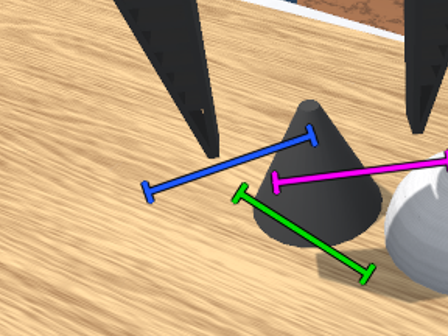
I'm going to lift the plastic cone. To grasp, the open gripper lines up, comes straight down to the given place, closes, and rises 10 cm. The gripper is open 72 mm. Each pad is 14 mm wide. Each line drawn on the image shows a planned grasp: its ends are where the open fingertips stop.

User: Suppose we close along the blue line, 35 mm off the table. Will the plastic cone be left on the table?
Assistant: Yes
